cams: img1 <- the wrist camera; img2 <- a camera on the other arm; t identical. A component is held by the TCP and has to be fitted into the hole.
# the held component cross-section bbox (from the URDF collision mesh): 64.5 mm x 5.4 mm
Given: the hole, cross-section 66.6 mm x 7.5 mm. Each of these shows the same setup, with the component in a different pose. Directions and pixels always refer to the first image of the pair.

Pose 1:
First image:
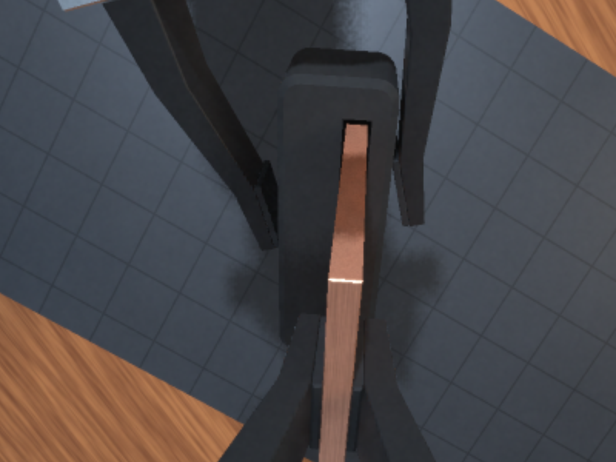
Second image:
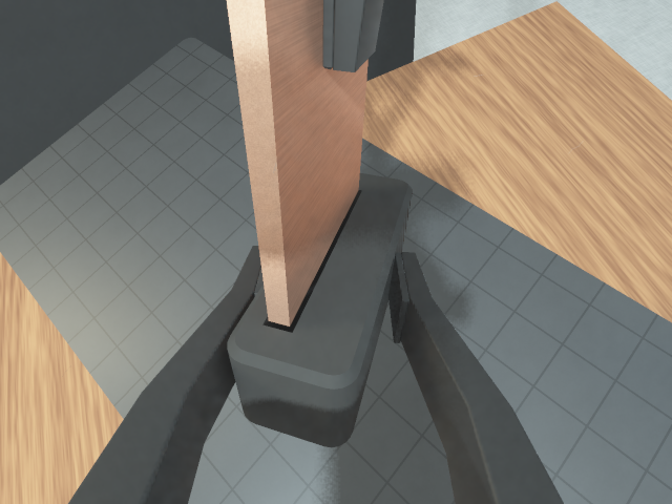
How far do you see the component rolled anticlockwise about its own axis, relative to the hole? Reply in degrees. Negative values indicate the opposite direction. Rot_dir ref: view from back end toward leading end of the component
0

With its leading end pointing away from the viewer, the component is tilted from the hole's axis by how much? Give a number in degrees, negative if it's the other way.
0

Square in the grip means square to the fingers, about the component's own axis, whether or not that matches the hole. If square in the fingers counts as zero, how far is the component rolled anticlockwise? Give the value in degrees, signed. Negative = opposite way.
0

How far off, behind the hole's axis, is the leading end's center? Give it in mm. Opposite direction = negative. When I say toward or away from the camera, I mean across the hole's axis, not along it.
0.0

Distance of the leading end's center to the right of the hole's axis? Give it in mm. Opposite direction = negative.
0.0

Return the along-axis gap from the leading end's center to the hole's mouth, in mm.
0.4 mm

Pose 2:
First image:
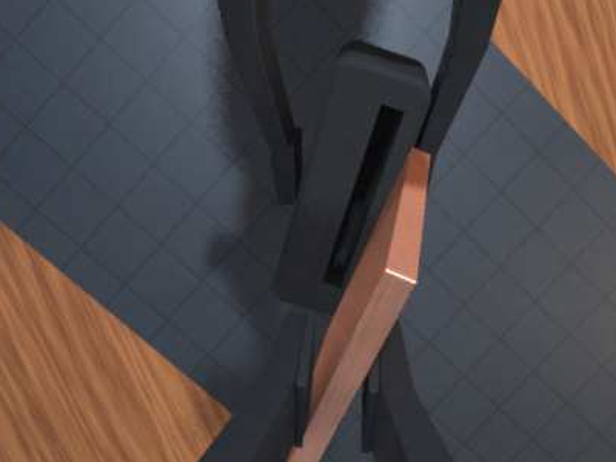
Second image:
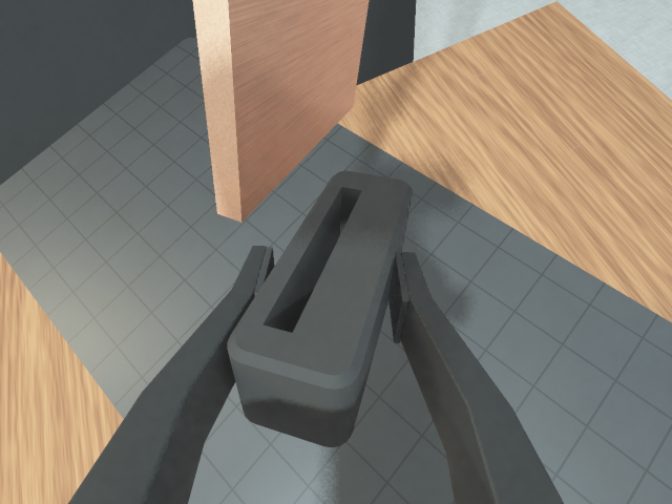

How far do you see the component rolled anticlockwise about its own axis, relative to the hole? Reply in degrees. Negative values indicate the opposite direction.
-4

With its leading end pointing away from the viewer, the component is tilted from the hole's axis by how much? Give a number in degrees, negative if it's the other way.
3

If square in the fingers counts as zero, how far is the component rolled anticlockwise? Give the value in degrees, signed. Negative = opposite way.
-18

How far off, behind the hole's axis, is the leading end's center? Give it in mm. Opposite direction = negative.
1.3

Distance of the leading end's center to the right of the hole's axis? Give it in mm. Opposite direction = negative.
5.7

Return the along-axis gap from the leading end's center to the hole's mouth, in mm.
29.1 mm

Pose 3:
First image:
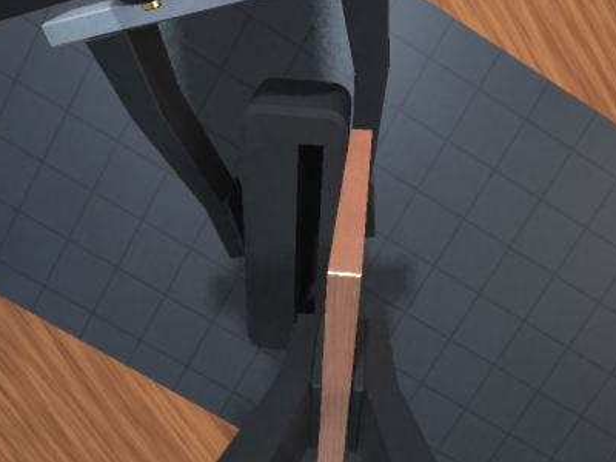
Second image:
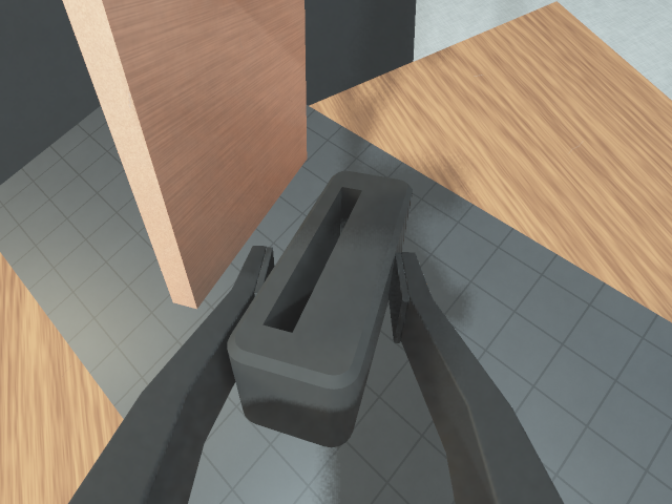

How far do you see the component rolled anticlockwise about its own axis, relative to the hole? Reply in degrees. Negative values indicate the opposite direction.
1

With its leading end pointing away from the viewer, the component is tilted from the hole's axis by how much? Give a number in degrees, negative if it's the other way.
1

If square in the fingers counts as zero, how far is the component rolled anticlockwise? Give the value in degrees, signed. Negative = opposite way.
0

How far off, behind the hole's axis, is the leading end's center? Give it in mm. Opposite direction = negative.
-12.3

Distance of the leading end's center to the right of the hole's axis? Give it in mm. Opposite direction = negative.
13.8

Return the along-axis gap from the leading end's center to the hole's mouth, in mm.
14.5 mm

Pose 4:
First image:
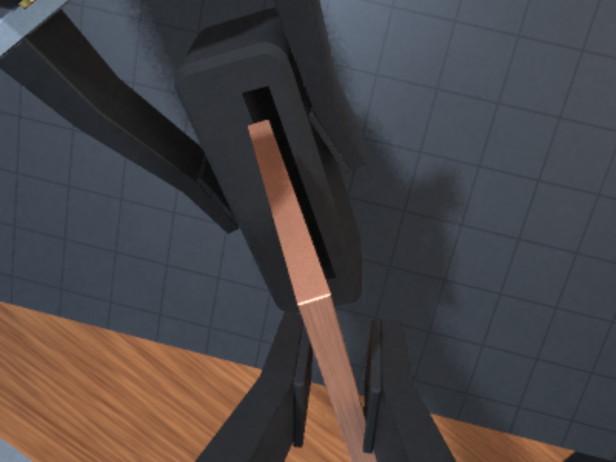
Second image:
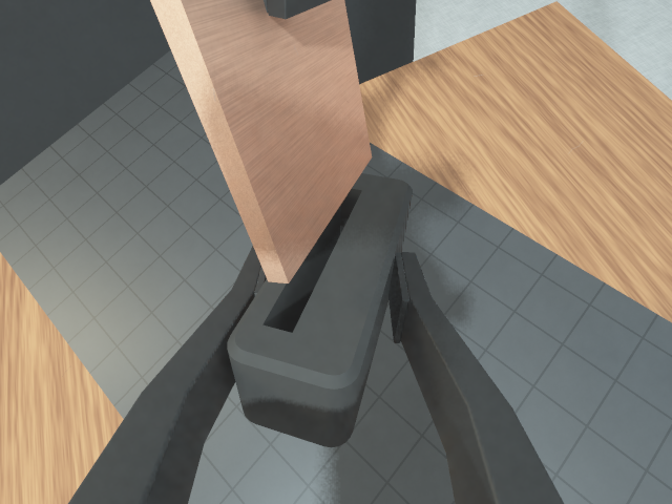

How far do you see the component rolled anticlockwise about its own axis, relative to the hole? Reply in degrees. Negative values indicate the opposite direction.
-4

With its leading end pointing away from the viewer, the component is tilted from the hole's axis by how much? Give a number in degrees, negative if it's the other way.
6

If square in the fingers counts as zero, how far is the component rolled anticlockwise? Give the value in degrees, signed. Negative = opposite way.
15

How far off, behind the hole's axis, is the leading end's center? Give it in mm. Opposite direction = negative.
3.2

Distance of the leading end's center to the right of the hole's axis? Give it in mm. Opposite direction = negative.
0.0

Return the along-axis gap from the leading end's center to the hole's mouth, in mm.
11.2 mm
